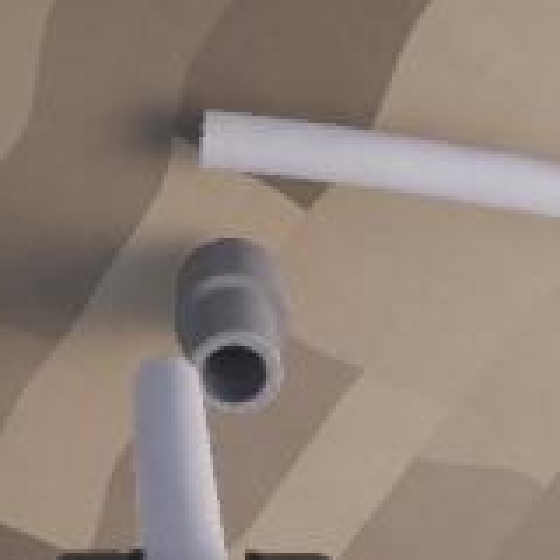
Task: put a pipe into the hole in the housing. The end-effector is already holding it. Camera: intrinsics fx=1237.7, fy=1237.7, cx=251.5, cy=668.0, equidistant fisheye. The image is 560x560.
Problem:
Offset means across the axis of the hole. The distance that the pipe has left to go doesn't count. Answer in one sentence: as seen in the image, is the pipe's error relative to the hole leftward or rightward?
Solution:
Its error is leftward.

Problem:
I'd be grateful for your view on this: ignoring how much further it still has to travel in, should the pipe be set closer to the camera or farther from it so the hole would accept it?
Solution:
farther

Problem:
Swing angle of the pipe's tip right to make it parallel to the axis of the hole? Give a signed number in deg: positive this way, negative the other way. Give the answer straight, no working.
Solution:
+4.0

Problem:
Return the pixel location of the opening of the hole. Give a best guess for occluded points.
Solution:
(234, 374)

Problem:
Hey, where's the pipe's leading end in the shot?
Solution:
(166, 386)

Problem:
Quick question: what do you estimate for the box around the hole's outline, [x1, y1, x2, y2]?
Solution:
[201, 345, 267, 403]

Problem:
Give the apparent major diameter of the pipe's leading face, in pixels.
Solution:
68 px

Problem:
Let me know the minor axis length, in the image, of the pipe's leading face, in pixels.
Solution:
60 px

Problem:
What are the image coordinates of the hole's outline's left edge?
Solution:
(201, 374)

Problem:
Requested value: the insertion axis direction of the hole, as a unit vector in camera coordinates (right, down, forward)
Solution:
[-0.03, -0.64, 0.77]

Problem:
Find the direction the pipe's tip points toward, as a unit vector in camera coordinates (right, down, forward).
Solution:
[-0.10, -0.63, 0.77]

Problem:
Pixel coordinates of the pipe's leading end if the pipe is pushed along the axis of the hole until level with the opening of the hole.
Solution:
(168, 353)

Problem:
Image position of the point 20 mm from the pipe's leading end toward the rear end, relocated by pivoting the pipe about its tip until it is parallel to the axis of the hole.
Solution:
(161, 462)
